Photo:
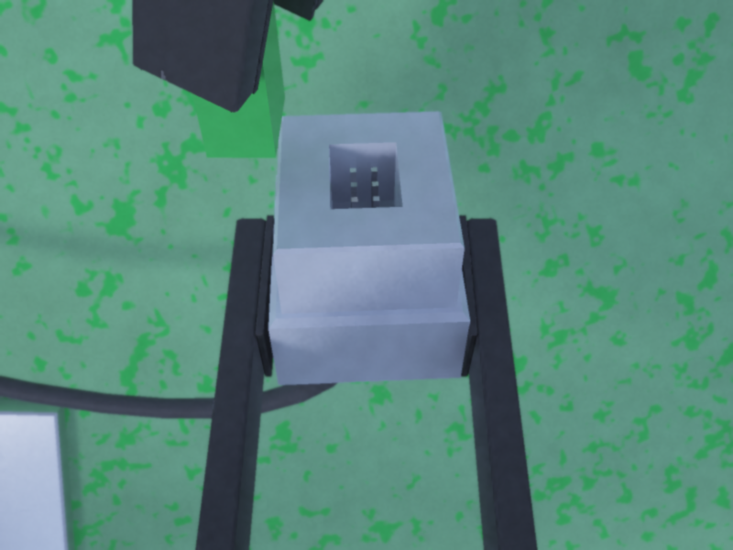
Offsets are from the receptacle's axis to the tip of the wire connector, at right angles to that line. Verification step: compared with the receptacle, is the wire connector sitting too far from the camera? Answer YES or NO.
YES
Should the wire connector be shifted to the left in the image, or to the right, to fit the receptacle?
It should be shifted to the right.
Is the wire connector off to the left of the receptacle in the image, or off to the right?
It's off to the left.
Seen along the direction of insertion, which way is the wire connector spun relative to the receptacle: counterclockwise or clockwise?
It's spun clockwise.
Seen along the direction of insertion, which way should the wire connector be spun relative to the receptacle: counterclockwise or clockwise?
It should be spun counterclockwise.
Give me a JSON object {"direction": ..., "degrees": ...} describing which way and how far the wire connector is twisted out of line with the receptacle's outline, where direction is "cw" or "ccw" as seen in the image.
{"direction": "cw", "degrees": 4}
